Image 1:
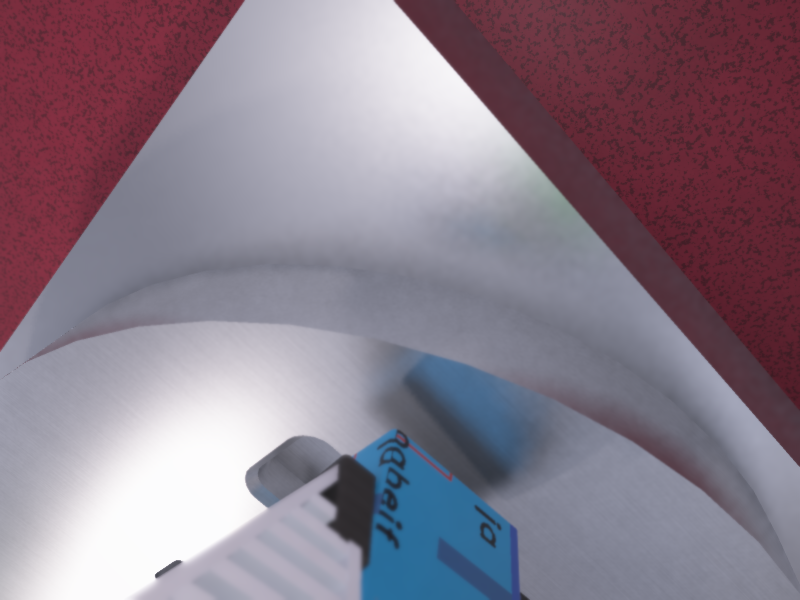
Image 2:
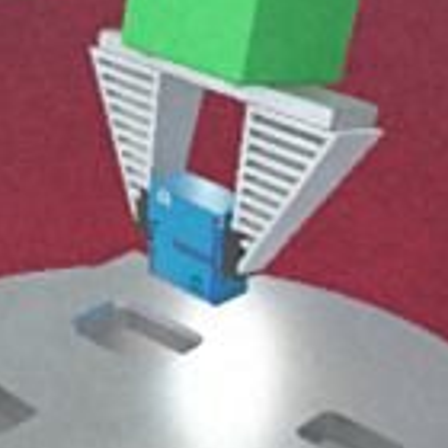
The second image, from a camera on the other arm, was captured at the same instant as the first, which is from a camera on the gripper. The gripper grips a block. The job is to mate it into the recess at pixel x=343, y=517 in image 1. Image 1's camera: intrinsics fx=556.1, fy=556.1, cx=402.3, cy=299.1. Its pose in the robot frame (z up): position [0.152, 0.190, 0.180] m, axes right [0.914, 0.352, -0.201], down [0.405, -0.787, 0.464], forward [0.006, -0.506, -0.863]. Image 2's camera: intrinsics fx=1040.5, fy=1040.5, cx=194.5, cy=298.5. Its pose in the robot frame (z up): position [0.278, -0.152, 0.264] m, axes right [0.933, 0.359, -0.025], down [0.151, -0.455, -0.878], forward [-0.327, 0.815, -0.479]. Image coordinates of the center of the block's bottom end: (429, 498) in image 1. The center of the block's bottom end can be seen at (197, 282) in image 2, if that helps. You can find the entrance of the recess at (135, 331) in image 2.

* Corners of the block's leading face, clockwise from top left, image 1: (337, 465), (396, 425), (520, 530), (458, 561)
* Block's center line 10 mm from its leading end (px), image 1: (423, 549)
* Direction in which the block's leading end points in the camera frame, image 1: [0.14, -0.49, 0.86]
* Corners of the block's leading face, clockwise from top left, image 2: (146, 272), (179, 258), (248, 293), (216, 309)
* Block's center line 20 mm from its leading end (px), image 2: (199, 225)
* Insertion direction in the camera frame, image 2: [0.03, 0.88, 0.48]
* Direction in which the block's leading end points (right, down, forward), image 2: [-0.03, 0.86, 0.50]
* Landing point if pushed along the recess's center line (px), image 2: (197, 302)
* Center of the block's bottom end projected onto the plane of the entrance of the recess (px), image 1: (435, 468)
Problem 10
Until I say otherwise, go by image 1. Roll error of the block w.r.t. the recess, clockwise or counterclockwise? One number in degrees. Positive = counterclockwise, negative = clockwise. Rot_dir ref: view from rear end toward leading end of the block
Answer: 0
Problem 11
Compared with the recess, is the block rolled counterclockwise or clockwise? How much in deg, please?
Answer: 0 degrees
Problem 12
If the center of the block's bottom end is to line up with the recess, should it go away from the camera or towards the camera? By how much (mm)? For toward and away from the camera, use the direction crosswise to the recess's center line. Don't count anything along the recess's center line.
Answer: 21.0 mm away
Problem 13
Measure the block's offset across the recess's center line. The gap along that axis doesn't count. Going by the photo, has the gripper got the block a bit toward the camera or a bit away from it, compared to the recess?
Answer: A bit toward the camera, 21.0 mm.
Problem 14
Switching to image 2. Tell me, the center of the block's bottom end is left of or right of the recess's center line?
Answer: Right
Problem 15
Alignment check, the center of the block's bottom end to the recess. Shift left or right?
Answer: Left
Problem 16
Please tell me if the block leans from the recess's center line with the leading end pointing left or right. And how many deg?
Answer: 3 degrees left
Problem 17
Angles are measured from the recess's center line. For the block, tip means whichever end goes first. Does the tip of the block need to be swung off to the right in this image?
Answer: Yes.
